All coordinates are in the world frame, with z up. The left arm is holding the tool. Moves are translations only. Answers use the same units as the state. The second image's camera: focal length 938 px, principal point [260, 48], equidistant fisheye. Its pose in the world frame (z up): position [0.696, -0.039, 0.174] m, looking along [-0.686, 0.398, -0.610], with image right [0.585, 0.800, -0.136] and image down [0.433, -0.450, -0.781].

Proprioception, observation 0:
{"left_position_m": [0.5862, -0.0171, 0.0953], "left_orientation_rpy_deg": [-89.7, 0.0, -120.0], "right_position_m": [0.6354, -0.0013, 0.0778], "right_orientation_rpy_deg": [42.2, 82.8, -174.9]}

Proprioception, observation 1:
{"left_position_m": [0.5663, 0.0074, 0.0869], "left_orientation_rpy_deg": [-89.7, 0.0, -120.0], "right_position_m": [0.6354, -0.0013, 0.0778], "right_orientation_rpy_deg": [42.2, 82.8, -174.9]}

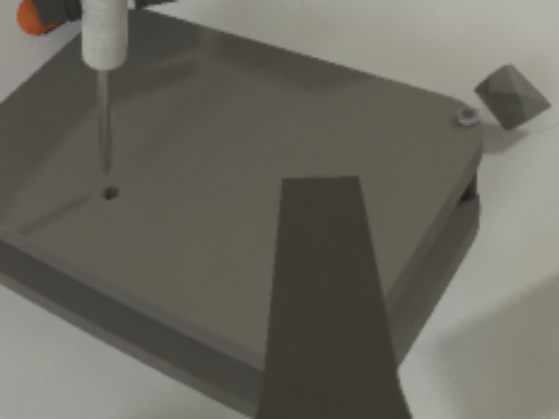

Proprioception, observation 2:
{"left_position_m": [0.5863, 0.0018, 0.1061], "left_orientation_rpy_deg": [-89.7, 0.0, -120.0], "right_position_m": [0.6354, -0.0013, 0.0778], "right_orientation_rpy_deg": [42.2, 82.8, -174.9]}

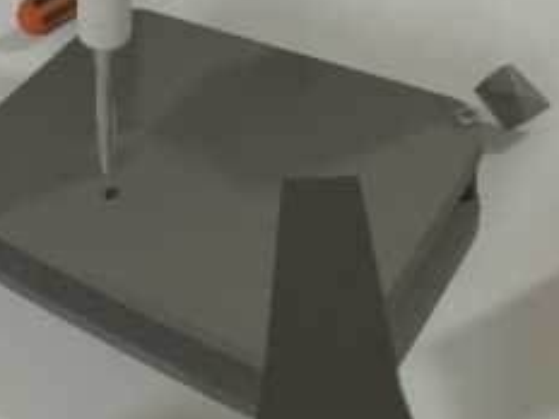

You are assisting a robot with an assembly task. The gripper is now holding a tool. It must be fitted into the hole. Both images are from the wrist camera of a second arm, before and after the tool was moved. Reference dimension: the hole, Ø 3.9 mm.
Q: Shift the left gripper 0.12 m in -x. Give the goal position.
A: [0.4663, 0.0018, 0.1061]
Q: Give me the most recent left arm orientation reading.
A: [-89.7, 0.0, -120.0]
